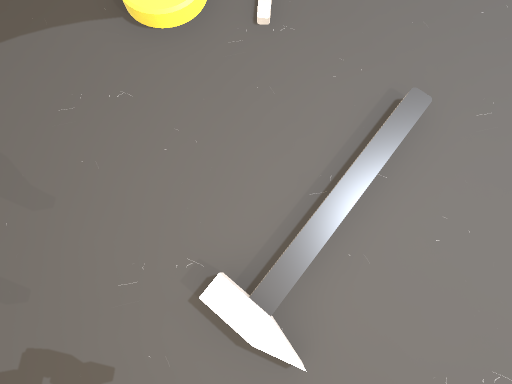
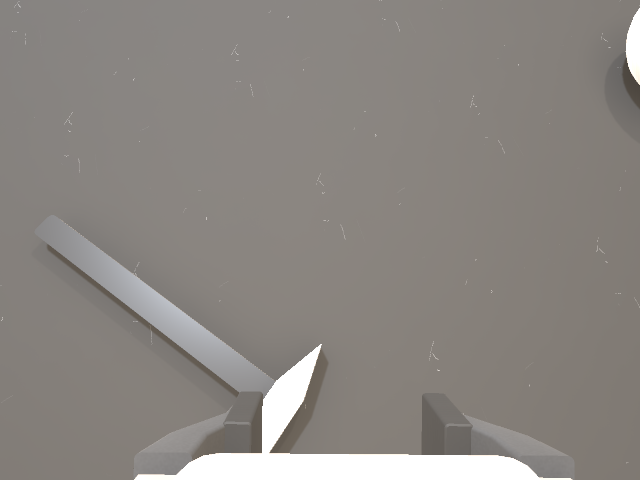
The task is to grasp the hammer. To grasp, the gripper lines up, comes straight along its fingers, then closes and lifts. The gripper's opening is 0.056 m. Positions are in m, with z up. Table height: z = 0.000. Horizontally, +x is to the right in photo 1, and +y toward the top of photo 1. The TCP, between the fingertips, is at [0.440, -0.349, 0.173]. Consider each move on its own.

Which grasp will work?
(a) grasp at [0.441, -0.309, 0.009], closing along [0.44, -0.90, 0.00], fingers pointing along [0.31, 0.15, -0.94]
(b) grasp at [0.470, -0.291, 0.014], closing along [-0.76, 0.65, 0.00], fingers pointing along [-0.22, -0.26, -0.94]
(b)

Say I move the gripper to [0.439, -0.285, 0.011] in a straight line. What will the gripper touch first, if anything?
The hammer

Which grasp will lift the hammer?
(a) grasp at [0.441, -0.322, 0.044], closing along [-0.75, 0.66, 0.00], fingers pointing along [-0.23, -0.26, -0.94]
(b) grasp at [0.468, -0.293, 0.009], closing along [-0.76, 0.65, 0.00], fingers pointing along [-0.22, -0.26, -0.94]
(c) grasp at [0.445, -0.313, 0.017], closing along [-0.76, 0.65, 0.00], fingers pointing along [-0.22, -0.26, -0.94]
(b)

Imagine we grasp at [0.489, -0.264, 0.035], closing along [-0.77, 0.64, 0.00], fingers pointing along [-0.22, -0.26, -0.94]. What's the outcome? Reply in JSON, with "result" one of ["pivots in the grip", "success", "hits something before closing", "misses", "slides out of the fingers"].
{"result": "misses"}

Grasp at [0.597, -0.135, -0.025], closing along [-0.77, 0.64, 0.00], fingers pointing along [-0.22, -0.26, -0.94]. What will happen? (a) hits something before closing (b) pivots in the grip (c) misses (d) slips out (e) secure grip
a
